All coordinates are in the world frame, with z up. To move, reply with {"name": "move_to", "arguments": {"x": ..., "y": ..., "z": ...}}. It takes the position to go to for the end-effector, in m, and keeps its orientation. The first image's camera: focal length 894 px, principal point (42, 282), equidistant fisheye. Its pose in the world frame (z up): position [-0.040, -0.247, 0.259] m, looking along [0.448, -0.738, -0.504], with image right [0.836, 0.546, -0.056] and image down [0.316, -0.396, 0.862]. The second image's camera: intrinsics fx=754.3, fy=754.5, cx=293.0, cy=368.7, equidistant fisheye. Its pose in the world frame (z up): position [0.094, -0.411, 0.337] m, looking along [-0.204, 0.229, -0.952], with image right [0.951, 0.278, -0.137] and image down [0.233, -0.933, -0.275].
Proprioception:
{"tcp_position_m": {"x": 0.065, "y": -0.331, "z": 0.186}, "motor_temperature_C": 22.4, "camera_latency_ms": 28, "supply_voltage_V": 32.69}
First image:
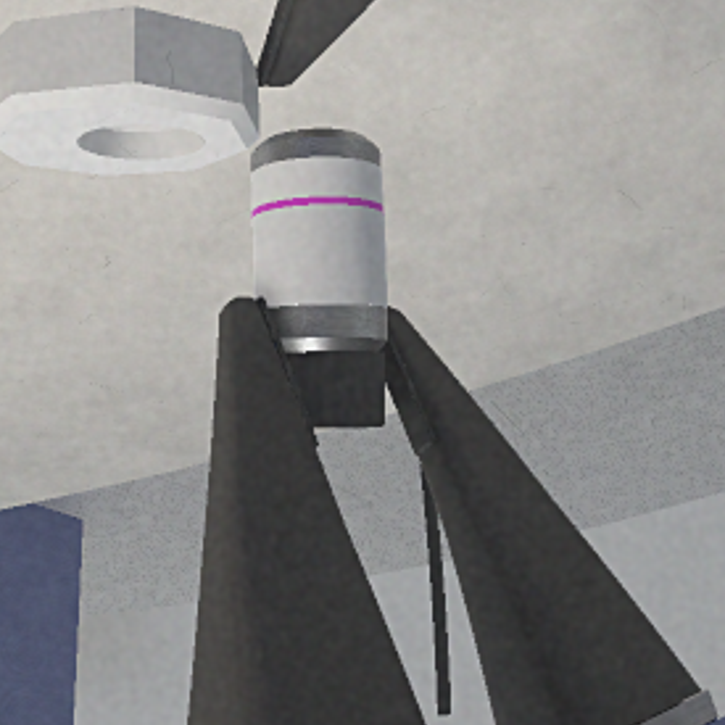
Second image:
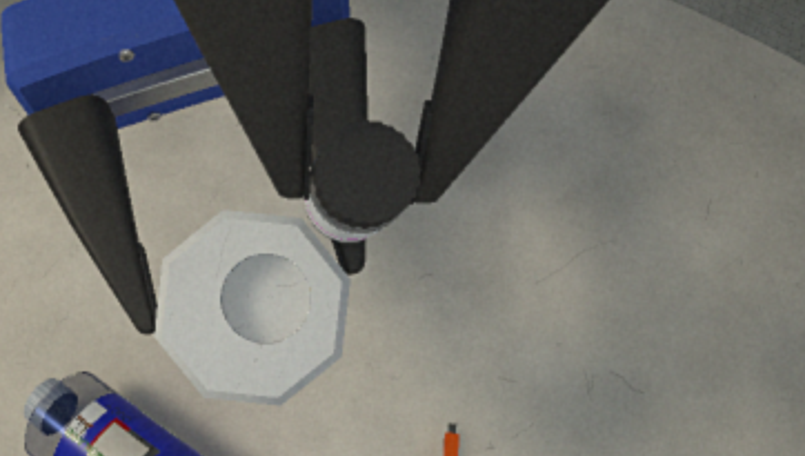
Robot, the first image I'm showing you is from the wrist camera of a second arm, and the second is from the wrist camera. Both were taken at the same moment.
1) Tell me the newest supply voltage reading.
32.69 V
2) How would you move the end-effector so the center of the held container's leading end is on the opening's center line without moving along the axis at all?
{"name": "move_to", "arguments": {"x": 0.050, "y": -0.361, "z": 0.180}}
